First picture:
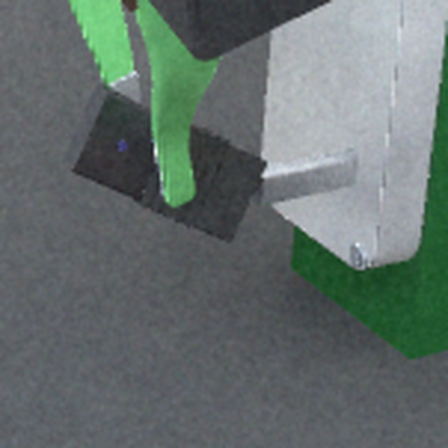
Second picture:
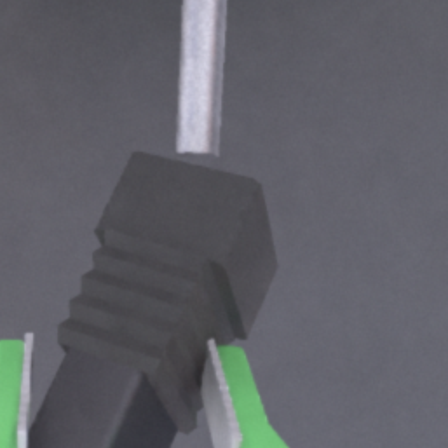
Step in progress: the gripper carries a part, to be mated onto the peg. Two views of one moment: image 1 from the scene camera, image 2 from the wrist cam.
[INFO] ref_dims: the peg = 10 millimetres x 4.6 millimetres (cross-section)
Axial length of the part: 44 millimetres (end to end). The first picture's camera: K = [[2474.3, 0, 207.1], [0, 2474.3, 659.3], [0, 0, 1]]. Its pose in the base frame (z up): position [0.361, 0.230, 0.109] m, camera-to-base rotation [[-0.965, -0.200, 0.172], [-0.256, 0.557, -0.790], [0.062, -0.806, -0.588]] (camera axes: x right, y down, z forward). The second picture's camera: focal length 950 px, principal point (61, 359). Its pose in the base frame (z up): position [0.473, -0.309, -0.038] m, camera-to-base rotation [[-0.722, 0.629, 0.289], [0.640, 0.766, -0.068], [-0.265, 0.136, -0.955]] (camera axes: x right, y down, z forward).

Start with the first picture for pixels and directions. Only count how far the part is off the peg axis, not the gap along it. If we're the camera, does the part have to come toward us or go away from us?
away from us
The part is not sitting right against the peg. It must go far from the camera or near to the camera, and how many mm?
Far from the camera, by 1.6 mm.
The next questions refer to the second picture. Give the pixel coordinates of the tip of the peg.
(197, 154)
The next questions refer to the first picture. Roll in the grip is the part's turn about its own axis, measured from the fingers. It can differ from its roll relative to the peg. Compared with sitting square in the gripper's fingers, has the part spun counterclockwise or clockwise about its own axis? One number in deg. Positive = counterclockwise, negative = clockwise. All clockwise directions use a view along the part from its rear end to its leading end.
20
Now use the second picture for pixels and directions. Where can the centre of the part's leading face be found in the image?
(209, 211)
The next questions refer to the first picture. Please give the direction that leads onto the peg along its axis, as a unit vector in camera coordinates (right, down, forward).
[0.85, -0.27, 0.46]
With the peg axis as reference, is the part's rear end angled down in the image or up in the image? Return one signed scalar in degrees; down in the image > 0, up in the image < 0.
-32
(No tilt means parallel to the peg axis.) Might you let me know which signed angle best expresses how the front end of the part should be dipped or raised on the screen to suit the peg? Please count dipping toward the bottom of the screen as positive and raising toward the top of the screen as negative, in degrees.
-32°
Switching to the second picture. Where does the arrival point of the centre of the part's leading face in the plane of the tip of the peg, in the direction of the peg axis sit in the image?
(212, 155)
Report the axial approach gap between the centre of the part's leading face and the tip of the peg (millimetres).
6.8
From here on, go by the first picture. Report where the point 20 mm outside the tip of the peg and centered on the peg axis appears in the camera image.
(189, 202)
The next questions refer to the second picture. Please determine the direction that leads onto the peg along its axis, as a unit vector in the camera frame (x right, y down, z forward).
[0.03, -0.99, -0.15]
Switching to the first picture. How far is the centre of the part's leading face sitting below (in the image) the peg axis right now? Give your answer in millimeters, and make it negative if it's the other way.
0.9
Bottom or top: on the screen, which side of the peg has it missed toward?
bottom
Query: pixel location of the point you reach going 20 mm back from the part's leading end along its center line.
(169, 165)
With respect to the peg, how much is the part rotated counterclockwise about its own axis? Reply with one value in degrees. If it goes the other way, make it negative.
9
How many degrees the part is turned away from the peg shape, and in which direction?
9° counterclockwise
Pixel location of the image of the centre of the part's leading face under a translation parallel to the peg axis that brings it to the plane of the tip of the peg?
(261, 190)
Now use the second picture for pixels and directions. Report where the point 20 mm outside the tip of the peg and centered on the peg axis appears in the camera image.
(189, 315)
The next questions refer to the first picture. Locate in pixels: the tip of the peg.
(257, 187)
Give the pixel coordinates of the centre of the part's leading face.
(238, 195)
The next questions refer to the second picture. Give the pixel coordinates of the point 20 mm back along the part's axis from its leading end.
(144, 352)
